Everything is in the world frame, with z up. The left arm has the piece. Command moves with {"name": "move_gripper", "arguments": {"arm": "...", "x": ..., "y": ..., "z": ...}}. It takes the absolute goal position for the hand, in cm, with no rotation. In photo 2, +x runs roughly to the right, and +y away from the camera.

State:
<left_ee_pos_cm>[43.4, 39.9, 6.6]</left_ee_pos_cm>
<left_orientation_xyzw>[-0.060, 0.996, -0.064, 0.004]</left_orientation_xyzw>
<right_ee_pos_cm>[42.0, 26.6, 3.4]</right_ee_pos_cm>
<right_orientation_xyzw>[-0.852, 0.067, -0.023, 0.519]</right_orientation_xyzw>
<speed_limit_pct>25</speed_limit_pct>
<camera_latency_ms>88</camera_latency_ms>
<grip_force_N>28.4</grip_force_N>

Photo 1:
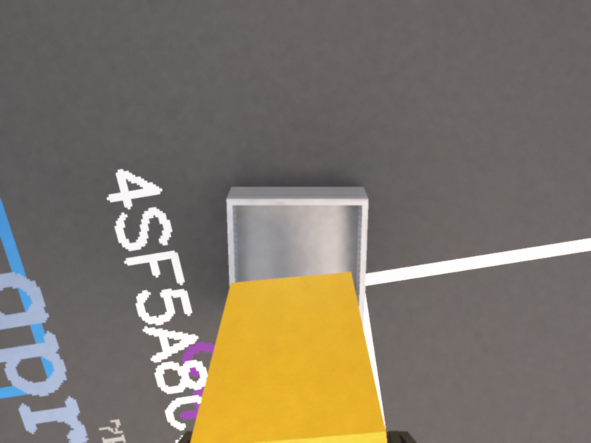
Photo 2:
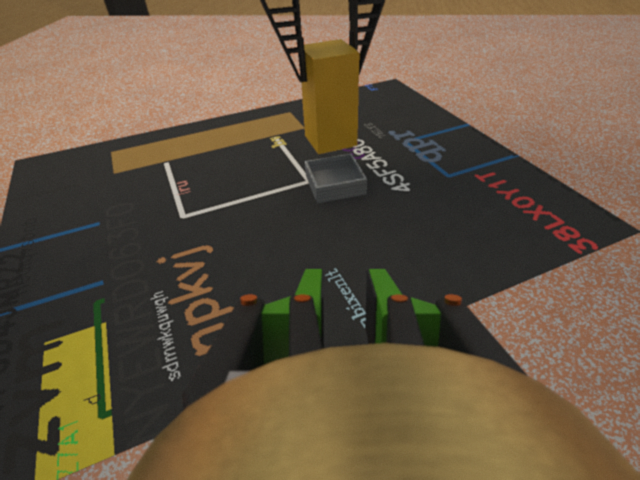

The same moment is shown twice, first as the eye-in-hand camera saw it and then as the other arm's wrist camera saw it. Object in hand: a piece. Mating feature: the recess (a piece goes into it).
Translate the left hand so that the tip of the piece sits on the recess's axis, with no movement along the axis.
{"name": "move_gripper", "arguments": {"arm": "left", "x": 43.5, "y": 39.0, "z": 6.6}}
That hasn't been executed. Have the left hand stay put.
{"name": "move_gripper", "arguments": {"arm": "left", "x": 43.4, "y": 39.9, "z": 6.6}}
